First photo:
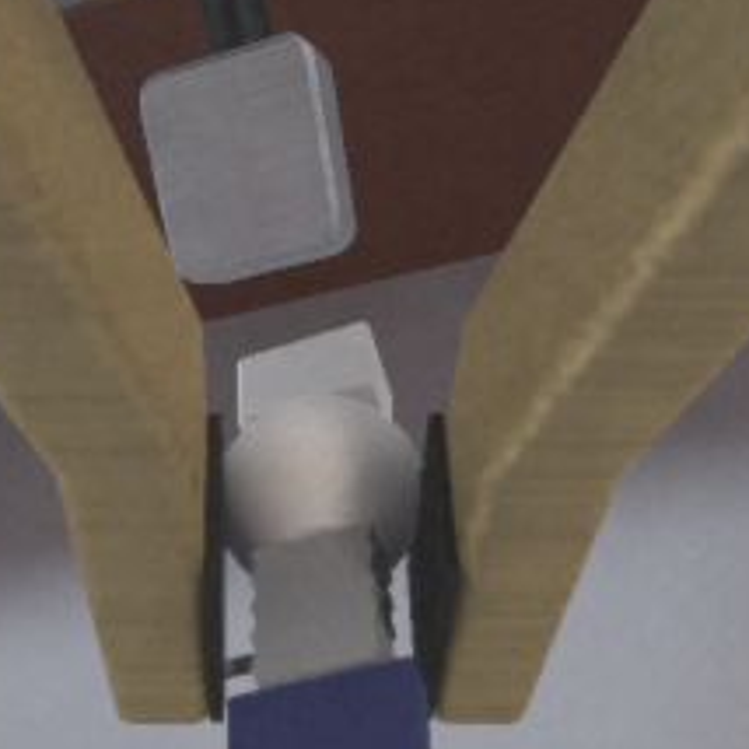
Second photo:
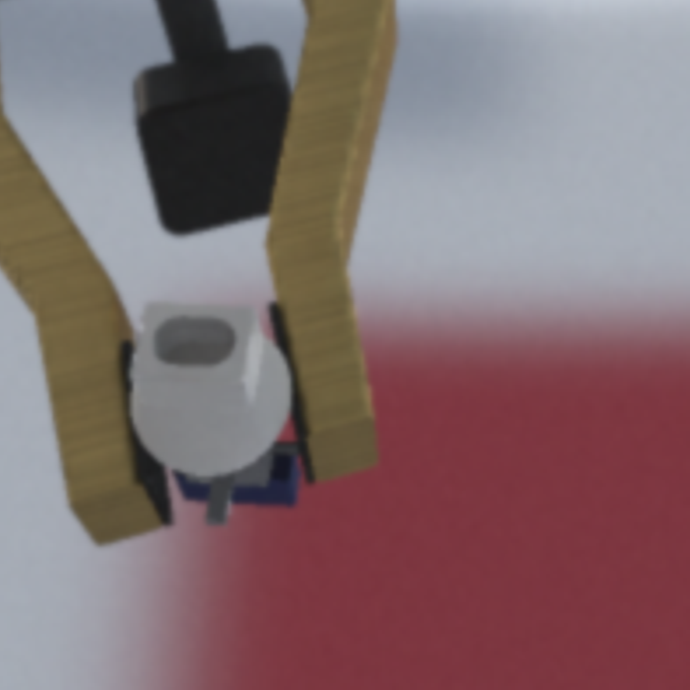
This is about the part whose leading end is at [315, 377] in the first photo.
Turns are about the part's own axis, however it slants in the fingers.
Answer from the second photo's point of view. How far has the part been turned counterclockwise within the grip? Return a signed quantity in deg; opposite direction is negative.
-20

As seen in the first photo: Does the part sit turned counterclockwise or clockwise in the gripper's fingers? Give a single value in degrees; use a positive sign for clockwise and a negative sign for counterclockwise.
-20

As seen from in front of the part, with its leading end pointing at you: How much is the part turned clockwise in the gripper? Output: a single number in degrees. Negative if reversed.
20

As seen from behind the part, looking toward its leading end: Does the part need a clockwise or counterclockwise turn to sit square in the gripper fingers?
Clockwise
